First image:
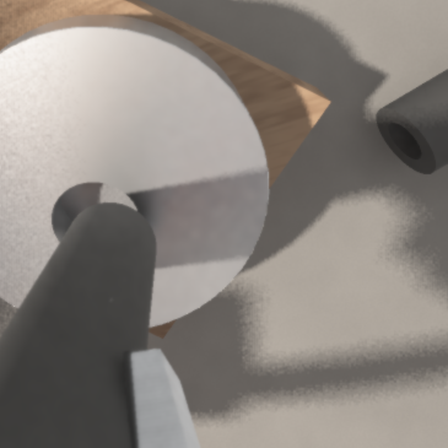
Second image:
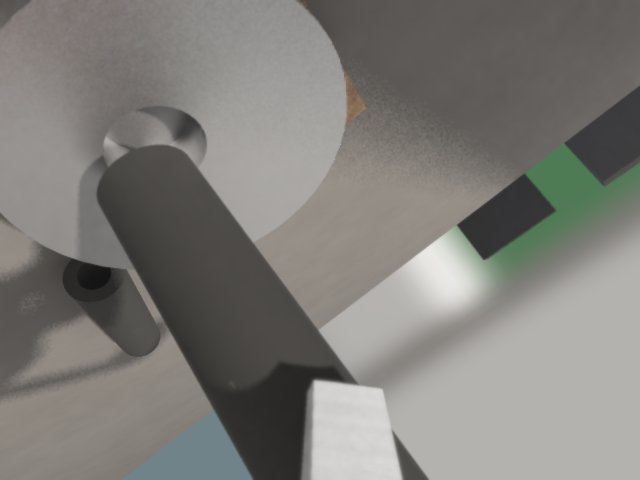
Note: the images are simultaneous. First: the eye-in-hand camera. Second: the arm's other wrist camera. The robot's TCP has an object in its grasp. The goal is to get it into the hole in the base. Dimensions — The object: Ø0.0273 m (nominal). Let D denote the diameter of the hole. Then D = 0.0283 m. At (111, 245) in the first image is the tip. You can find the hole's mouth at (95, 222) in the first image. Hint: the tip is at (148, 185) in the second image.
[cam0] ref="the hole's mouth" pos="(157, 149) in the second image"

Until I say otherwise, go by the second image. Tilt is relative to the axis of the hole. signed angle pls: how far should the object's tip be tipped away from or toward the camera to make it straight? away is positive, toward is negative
+4°

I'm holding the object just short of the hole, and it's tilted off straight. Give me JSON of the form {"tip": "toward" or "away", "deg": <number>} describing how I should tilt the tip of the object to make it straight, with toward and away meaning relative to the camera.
{"tip": "away", "deg": 4}

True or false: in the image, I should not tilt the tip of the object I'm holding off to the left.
True

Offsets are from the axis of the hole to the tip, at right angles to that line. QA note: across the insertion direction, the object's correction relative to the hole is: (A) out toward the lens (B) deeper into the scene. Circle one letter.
A

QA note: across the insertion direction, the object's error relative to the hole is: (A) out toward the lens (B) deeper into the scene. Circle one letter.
B

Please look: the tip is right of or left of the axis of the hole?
Left
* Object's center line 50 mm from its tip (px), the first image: (85, 321)
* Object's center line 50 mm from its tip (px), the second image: (240, 325)
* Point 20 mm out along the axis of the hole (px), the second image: (173, 196)
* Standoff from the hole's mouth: 9.5 mm
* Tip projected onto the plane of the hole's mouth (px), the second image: (142, 163)
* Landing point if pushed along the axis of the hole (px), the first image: (113, 230)

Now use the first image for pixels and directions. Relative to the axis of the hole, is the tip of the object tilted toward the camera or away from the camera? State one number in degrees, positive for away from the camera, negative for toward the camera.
12

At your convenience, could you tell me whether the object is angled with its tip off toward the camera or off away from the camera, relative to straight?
Away
